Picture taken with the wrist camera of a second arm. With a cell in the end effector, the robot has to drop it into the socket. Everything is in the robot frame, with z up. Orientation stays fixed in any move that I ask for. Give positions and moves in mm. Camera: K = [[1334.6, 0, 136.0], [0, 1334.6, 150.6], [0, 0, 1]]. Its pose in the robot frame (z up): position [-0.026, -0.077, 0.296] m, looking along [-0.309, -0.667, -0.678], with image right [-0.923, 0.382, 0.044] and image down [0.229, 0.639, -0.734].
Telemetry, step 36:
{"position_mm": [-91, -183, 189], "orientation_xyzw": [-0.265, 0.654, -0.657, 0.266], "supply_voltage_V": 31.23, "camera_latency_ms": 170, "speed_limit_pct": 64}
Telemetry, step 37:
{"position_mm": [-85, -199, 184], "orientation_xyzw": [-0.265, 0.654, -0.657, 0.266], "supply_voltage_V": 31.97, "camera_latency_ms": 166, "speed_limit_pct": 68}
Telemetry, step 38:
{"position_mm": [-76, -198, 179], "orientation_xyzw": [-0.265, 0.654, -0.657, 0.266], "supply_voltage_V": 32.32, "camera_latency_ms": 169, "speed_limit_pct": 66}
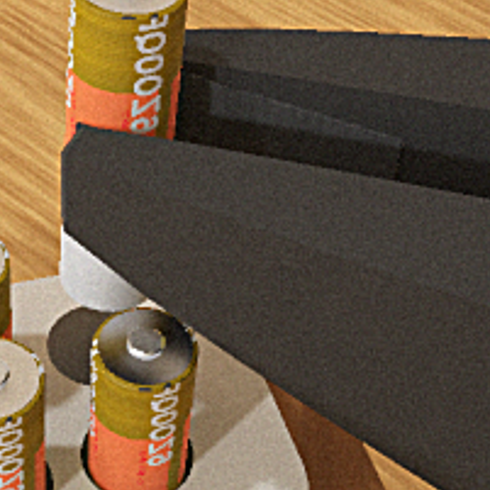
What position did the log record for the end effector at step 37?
[-85, -199, 184]

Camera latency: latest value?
169 ms
